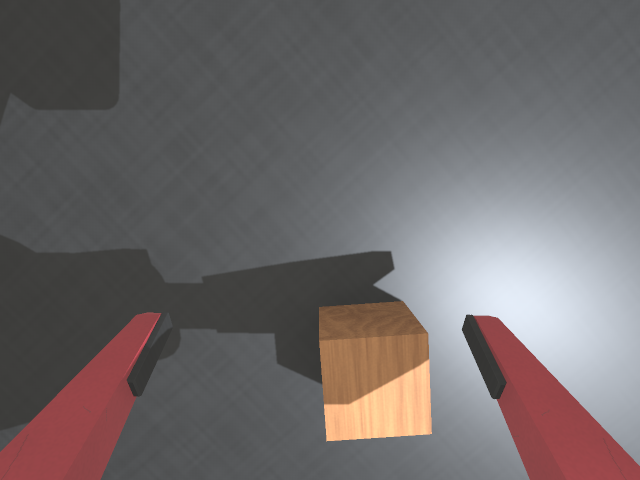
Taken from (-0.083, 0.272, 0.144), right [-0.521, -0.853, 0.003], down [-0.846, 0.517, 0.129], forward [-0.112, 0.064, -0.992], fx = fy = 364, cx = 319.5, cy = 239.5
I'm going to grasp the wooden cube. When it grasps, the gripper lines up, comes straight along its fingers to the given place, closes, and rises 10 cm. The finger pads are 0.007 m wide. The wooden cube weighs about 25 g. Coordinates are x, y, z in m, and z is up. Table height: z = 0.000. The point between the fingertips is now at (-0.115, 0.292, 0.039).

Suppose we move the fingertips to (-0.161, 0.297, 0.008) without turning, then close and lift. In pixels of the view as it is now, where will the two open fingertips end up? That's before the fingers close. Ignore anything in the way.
(256, 392) and (476, 393)

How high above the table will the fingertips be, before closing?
0.008 m

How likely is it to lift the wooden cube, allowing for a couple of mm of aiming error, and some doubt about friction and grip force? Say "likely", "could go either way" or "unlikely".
likely

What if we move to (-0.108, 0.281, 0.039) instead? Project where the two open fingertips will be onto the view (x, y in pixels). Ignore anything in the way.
(186, 280) and (482, 282)

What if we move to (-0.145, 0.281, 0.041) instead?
(254, 383) and (546, 385)

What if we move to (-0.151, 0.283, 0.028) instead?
(265, 381) and (522, 383)
